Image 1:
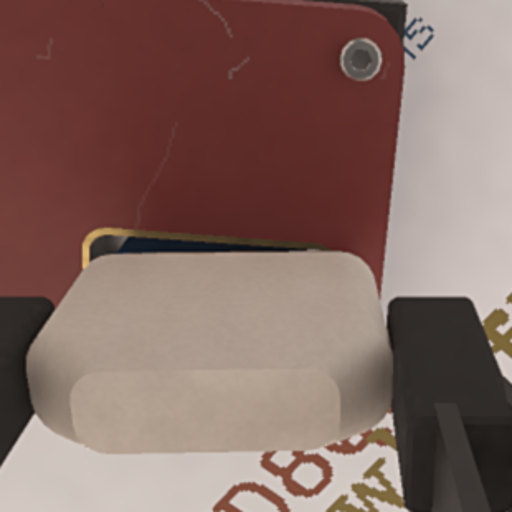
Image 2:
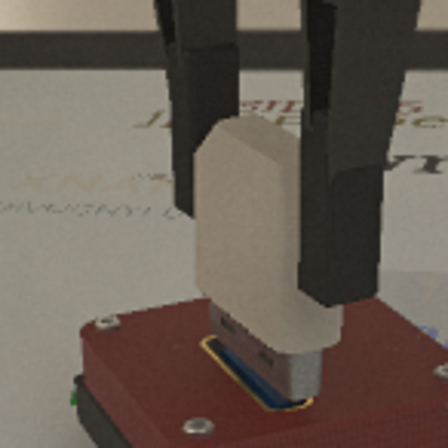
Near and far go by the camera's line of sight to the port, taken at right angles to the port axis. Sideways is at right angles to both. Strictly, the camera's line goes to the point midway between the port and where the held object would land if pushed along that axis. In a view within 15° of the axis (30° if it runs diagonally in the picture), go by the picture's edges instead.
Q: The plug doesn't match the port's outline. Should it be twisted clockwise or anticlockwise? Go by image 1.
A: clockwise
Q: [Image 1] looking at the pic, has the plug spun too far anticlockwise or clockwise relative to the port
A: anticlockwise
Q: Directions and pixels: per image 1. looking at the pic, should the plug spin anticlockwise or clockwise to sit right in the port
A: clockwise
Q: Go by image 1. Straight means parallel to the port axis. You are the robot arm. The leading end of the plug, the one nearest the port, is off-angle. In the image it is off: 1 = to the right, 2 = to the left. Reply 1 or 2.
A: 2
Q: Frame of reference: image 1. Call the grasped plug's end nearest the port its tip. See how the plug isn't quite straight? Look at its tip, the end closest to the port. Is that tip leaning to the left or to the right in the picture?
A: Left
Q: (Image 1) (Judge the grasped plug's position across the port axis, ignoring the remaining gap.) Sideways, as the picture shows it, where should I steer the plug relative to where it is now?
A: Further left
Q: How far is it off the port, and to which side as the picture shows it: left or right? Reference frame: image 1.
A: 3 mm to the right
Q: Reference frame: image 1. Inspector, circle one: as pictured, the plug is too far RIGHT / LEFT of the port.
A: Right
